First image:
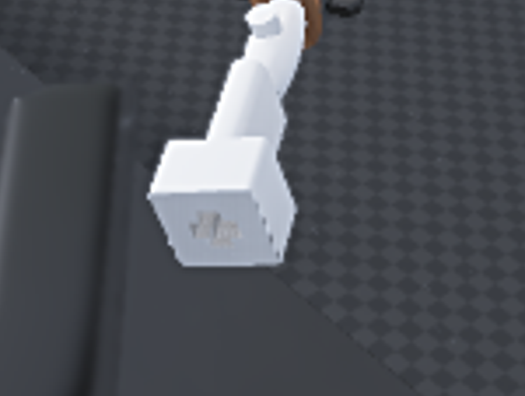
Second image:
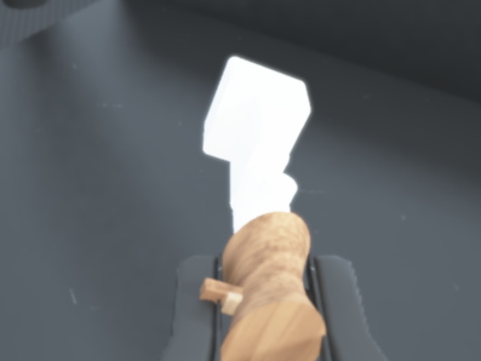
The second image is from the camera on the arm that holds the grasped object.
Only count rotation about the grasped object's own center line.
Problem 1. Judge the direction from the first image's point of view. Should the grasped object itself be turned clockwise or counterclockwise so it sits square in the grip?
Clockwise
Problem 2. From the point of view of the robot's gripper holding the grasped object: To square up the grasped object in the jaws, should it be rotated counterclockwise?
Yes
